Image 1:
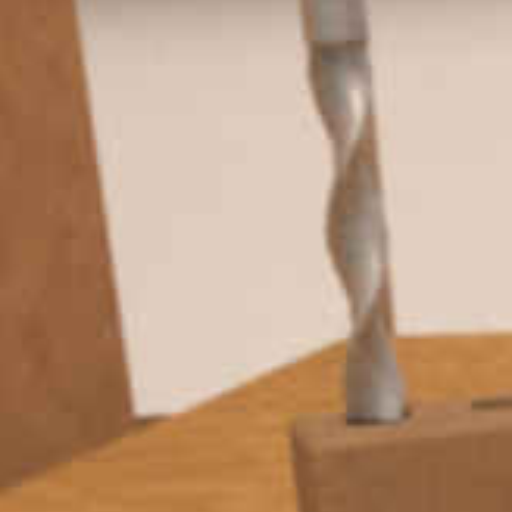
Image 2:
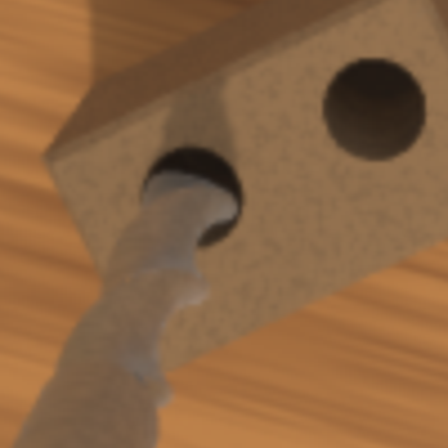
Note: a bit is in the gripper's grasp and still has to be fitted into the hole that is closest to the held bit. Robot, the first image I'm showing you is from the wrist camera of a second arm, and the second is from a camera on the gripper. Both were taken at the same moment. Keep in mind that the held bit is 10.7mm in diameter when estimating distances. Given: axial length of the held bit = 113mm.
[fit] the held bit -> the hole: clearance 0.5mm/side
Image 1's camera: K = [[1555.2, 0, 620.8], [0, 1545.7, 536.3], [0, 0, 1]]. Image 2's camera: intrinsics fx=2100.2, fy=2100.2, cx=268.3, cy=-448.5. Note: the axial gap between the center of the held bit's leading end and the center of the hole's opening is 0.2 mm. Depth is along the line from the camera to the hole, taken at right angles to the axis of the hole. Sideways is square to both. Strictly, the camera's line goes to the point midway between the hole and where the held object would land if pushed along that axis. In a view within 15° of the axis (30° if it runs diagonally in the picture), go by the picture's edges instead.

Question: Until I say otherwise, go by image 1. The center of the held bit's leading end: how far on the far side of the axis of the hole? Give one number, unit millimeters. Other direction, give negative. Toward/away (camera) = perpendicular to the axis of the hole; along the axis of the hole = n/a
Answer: 0.0
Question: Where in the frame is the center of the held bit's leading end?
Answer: (376, 417)
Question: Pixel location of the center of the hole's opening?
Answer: (376, 418)
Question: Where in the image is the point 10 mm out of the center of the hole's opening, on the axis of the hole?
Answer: (370, 362)
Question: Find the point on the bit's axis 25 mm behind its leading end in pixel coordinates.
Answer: (361, 275)
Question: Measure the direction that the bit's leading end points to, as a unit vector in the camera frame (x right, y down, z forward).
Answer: [0.06, 0.96, 0.27]
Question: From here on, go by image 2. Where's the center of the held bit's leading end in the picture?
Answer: (192, 197)
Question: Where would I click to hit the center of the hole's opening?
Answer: (192, 197)
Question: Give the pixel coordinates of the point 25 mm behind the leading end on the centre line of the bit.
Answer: (160, 271)
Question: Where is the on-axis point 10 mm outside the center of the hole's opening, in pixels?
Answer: (180, 224)
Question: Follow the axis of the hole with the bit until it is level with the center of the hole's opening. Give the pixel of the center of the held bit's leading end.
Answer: (192, 197)
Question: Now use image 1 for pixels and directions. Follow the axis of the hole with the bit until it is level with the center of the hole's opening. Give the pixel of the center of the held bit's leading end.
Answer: (376, 418)
